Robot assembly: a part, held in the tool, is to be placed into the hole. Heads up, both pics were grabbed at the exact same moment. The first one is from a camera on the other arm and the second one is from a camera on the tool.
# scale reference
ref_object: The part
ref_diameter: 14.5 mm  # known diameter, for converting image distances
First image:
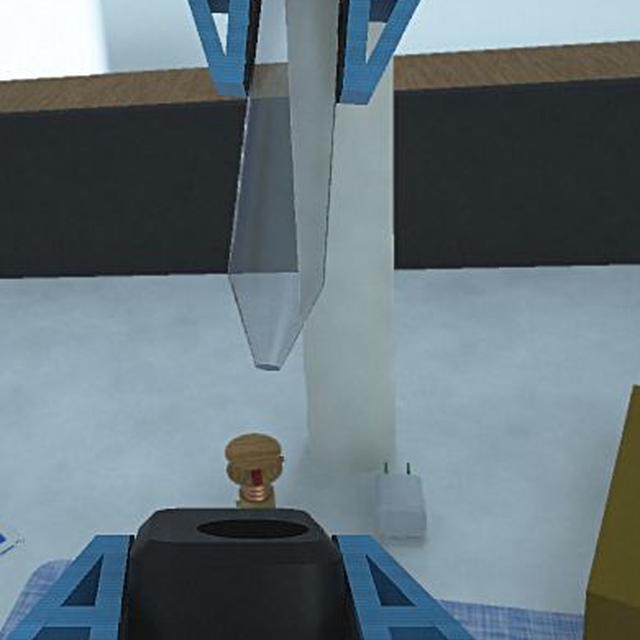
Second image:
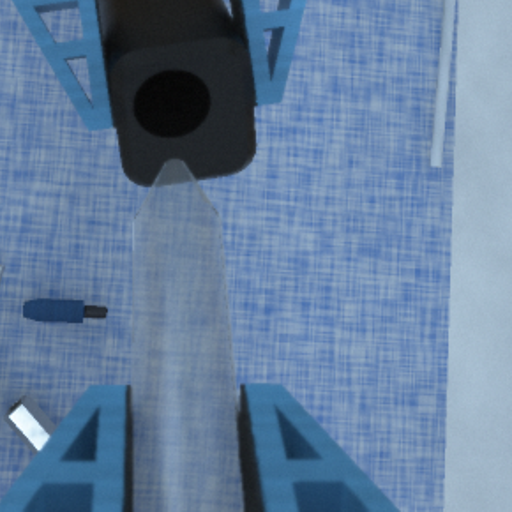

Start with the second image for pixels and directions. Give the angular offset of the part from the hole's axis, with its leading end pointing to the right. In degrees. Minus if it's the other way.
9

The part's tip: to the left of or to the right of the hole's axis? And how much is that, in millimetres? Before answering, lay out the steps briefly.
Leading end at [174, 165], hole at [172, 104]
Gap along the axis ≈ 21.6 mm
Pushed straight in, it lands at [159, 104]
Its miss has a component of 12.2 px to the left
Scale that way ≈ 5.12 px/mm
Offset = 12.2 / 5.12 = 2.4 mm
=> left, 2.4 mm

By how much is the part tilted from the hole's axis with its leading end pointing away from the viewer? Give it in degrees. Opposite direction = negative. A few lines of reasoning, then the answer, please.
If it were straight, the part would be seen about 34° from end-on
It's seen about 47° from end-on
Its rear end leans 47 - 34 = 13° away from the viewer, so its leading end points toward the viewer
=> -13

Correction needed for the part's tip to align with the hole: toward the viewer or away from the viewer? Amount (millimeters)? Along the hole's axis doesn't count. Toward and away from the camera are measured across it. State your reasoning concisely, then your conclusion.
The second image: leading end at [174, 165], hole at [172, 104]
The first image: leading end at [268, 367], hole at [252, 528]
Let g be the gap along the axis, d the offset away from the second image's camera, and s the offset to the right in the second image
s ≈ -2.4 mm
In the second image it looks 10.4 mm out along the axis: 0.51 g + 0.86 d + 0.01 s = 10.4
In the first image it looks 21.2 mm out along the axis: 0.99 g + 0.16 d - 0.03 s = 21.2
Solving: g = 21.4 mm, d = -0.6 mm
=> away, 0.6 mm

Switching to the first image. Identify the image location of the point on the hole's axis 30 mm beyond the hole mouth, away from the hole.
[249, 308]

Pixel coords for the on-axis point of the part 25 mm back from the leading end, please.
[282, 208]

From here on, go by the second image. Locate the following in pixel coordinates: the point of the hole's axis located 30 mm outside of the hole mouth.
[196, 193]

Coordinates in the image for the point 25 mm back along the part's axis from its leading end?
[179, 287]

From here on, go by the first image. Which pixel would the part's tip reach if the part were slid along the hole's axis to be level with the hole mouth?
[270, 529]

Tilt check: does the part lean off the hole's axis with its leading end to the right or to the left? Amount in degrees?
left, 6°
